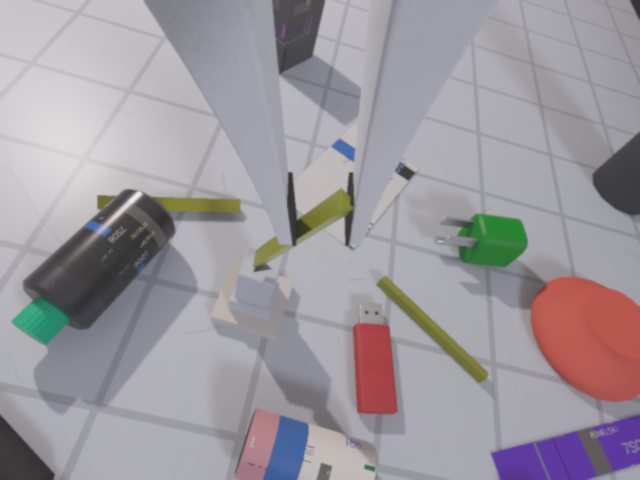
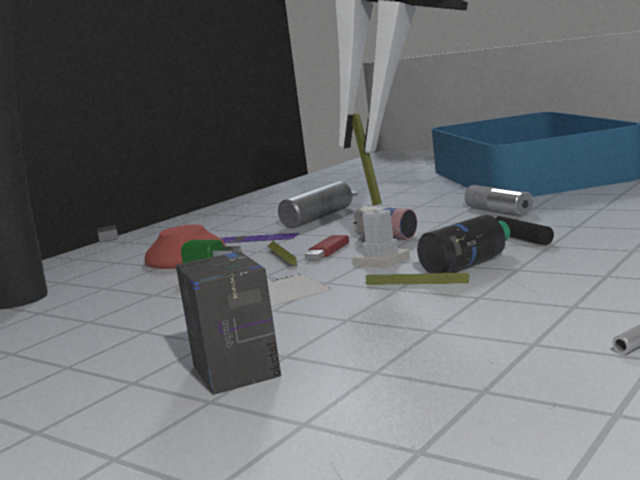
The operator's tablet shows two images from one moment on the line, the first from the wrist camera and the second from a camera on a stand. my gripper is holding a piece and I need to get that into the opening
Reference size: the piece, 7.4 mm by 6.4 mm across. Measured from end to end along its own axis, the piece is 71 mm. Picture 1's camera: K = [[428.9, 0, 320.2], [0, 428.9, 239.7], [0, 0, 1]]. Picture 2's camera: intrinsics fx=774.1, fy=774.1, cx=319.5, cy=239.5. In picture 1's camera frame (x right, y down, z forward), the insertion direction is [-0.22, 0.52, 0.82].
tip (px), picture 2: (377, 204)
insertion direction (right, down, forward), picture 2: [0.13, 0.96, 0.23]
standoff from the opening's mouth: 6 mm
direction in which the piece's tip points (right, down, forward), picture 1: [-0.45, 0.26, 0.85]
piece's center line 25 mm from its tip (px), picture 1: (281, 245)
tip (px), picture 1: (258, 260)
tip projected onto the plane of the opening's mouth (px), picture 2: (378, 211)
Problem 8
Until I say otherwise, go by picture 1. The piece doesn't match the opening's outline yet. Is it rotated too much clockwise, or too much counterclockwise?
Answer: It's rotated too much counterclockwise.
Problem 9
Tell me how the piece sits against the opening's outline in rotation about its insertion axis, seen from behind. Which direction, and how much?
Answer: Counterclockwise, 12 degrees
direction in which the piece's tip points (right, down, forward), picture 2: [0.23, 0.97, -0.10]
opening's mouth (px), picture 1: (261, 265)
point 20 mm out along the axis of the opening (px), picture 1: (267, 240)
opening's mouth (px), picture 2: (376, 211)
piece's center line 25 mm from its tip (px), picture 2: (369, 172)
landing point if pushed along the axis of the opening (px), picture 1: (257, 266)
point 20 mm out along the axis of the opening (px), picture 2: (373, 185)
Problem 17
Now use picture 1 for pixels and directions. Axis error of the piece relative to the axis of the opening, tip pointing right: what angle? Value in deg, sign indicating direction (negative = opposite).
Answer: -16
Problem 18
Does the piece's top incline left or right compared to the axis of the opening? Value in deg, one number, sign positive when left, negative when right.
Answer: -16
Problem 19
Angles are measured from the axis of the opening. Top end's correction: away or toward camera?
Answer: away
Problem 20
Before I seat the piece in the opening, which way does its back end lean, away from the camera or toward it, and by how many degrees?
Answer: Toward the camera, by 13 degrees.
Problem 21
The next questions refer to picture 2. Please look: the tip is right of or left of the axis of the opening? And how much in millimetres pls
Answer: 2 mm right
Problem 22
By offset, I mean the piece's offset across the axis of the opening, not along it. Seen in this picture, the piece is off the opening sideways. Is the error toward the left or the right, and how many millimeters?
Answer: Toward the right, 2 mm
